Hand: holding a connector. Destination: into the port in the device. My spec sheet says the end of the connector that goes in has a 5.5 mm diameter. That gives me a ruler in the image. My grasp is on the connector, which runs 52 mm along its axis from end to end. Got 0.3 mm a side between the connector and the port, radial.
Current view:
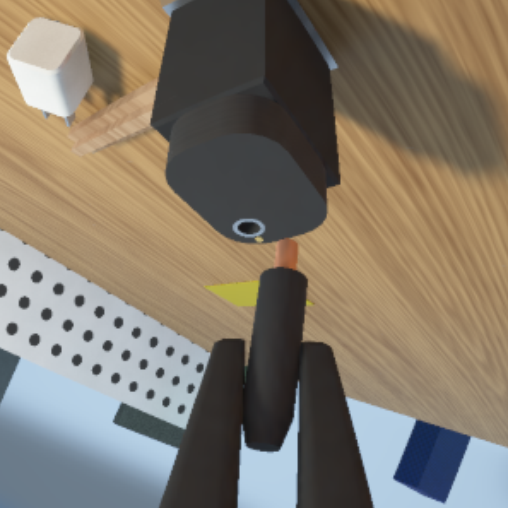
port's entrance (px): (249, 227)
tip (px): (288, 242)
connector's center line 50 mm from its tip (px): (264, 438)
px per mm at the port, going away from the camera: 2.1
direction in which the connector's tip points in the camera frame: [0.16, -0.92, 0.36]
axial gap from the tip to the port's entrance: 8.3 mm
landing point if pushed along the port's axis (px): (288, 215)
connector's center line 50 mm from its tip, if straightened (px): (285, 441)
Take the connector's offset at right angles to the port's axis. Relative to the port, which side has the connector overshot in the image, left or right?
Right
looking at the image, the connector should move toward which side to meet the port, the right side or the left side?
the left side
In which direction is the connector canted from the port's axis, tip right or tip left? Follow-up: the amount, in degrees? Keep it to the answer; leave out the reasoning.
right, 5.3°
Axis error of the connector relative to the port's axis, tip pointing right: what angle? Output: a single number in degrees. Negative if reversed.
5.3
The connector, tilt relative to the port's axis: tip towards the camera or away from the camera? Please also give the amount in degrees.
away, 1.3°
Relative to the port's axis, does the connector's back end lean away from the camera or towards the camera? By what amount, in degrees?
towards, 1.3°
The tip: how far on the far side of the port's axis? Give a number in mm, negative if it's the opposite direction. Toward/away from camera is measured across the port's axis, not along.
-6.0
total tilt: 5.4°
